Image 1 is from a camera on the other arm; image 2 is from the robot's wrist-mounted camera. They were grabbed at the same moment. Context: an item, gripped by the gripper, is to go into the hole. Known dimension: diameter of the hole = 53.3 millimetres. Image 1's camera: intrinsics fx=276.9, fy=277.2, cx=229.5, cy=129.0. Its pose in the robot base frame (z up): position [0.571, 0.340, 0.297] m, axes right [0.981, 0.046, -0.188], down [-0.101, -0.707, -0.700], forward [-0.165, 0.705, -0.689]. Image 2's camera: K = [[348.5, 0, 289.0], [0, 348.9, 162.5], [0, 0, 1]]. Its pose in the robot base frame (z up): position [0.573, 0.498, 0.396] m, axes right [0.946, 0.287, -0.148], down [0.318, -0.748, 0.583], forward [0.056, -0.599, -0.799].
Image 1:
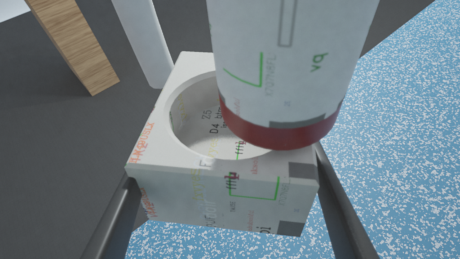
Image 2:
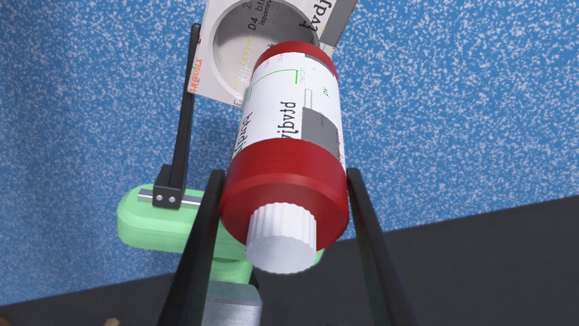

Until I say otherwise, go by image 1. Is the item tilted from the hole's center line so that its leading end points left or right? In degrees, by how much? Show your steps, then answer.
Leading end at [277, 106]
30 mm back along its center line: [284, 38]
If it were straight, that would be at [287, 33]
The difference has a component of 3.7 px left
At about 3.3 px/mm, that's 3.7 / 3.3 = 1.1 mm
Its back end leans asin(1.1 / 30) = 2° that way, so its leading end points right
Answer: right, 2 degrees

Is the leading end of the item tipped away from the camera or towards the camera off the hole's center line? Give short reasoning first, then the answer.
If it were straight, the item would be seen about 50° from end-on
It's seen about 44° from end-on
Its back end leans 50 - 44 = 6° towards the camera, so its leading end points away from the camera
Answer: away

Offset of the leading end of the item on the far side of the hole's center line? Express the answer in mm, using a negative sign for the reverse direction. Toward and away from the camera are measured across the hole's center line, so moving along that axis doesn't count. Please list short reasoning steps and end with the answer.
Image 1: leading end at [277, 106], hole at [232, 106]
Image 2: leading end at [294, 79], hole at [264, 56]
Let g be the gap along the axis, d the offset away from image 1's camera, and s the offset to the right in image 1
s ≈ 18.0 mm
In image 1 it looks -0.4 mm out along the axis: 0.76 g + 0.64 d - 0.07 s = -0.4
In image 2 it looks 9.7 mm out along the axis: 0.38 g - 0.91 d + 0.19 s = 9.7
Solving: g = 5.1 mm, d = -4.8 mm
Answer: -4.8
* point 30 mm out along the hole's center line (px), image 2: [262, 82]
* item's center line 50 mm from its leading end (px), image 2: [289, 142]
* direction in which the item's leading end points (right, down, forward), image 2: [0.05, -0.69, 0.72]
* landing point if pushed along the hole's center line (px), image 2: [294, 75]
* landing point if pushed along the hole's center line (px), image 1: [276, 116]
